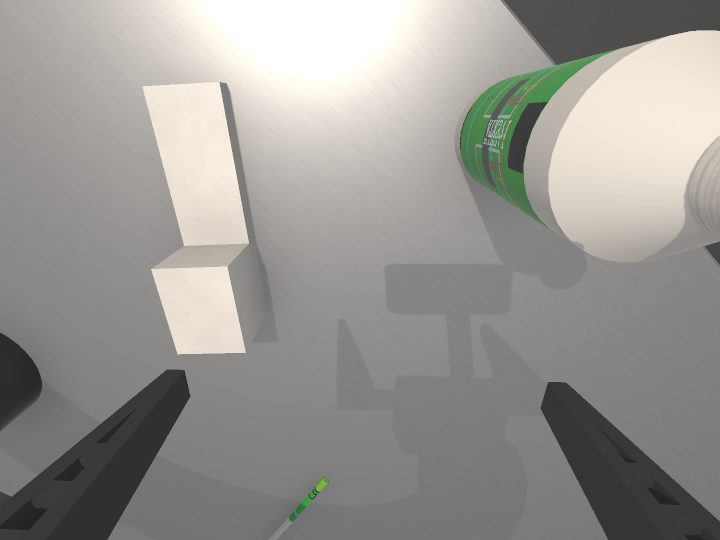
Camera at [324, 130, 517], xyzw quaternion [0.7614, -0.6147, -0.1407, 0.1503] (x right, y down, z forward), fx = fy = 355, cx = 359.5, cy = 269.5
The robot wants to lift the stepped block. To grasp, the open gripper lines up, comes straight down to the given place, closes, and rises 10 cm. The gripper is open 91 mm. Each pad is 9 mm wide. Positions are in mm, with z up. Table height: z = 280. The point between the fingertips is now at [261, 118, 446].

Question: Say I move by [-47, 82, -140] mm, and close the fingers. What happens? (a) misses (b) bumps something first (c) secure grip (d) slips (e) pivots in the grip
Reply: c

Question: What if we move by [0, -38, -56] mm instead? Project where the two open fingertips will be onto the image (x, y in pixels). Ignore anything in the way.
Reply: [346, 305] and [572, 311]

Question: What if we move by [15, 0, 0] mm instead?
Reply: [188, 335] and [570, 347]

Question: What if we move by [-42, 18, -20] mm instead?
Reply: [160, 425] and [420, 435]

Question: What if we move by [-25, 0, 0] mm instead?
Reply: [186, 450] and [507, 462]
